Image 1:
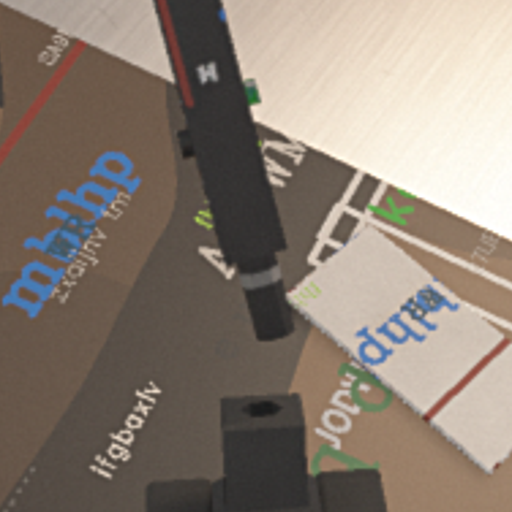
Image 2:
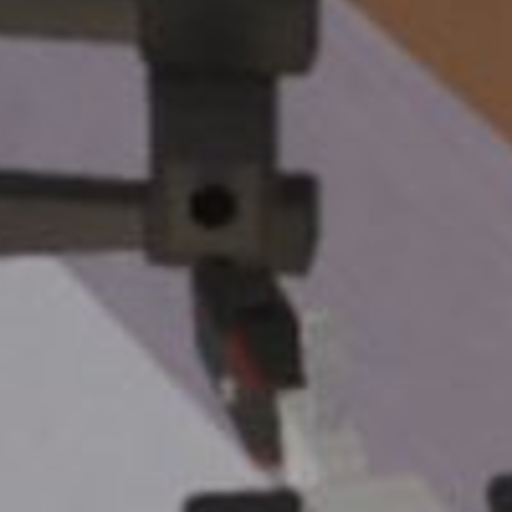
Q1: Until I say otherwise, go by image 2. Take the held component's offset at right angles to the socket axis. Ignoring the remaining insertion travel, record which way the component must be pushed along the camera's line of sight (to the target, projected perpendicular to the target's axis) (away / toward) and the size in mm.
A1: Toward, 2.0 mm

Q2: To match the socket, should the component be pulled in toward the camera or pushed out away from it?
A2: Pulled in

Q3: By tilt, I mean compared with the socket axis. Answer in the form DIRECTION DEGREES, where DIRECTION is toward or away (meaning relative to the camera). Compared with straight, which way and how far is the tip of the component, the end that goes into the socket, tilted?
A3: away 12.0

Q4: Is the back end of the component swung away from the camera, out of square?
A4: No

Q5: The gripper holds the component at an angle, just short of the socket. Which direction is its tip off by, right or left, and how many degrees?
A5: Left, 8.5 degrees

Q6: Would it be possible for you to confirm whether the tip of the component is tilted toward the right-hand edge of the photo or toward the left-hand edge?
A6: It is tilted toward the left-hand edge.
